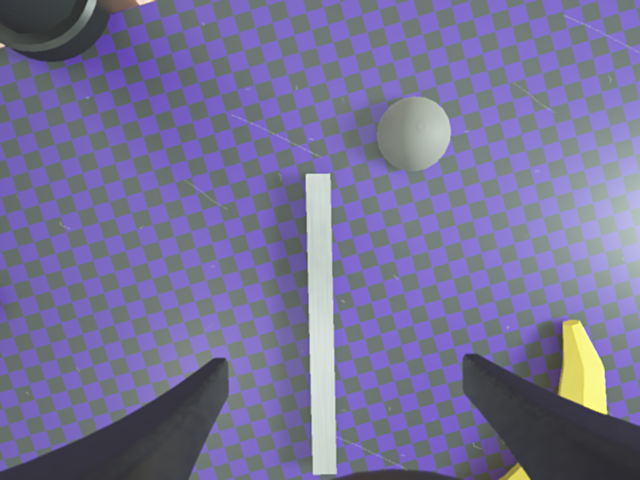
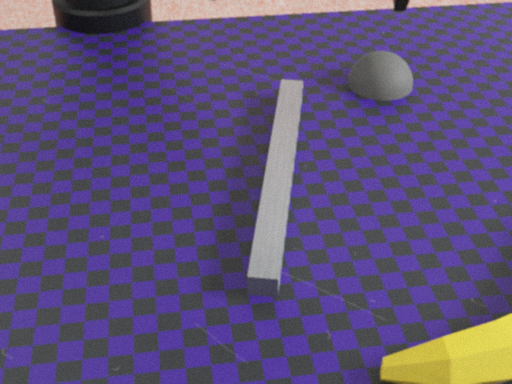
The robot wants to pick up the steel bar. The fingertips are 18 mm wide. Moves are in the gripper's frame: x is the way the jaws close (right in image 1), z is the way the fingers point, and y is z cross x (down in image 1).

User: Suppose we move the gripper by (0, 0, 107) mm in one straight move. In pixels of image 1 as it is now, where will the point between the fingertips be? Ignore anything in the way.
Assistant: (335, 312)

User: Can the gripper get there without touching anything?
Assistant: Yes

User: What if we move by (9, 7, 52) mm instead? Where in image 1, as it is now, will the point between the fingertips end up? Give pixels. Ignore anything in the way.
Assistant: (355, 348)

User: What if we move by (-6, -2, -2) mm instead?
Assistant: (330, 371)
